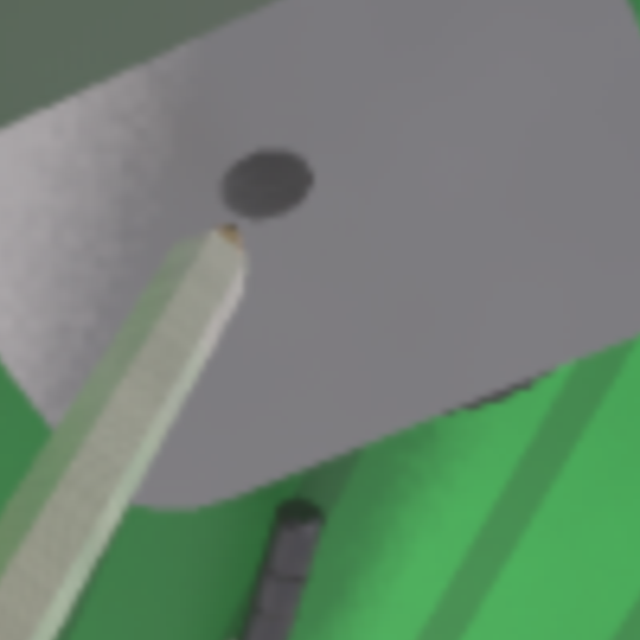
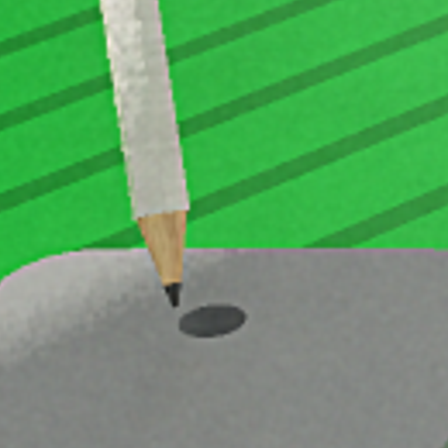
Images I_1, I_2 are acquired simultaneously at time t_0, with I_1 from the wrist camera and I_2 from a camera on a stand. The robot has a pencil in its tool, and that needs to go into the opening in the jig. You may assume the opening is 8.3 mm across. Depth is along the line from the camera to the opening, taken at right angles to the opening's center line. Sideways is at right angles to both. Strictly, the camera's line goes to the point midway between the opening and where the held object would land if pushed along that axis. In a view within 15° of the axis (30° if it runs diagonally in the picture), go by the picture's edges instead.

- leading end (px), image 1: [233, 226]
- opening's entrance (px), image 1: [266, 184]
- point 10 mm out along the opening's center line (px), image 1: [289, 258]
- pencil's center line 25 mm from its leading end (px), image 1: [173, 327]
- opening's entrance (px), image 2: [212, 320]
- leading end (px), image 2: [175, 307]
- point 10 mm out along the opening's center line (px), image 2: [203, 245]
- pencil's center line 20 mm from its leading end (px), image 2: [150, 141]
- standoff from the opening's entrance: 2.3 mm
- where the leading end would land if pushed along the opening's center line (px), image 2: [177, 324]
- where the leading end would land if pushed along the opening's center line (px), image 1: [228, 210]
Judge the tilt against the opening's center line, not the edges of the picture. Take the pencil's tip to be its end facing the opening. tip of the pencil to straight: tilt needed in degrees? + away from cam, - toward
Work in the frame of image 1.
-27°
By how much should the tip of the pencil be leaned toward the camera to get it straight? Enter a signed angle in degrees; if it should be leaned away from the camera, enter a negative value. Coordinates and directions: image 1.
27°
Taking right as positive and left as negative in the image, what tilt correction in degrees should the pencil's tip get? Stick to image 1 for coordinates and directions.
-16°
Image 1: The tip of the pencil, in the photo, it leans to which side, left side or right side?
right
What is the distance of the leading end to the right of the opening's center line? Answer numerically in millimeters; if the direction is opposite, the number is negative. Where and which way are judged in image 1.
-3.8
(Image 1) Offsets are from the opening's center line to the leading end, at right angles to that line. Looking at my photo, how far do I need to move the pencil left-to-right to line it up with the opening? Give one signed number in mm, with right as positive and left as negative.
+3.8 mm
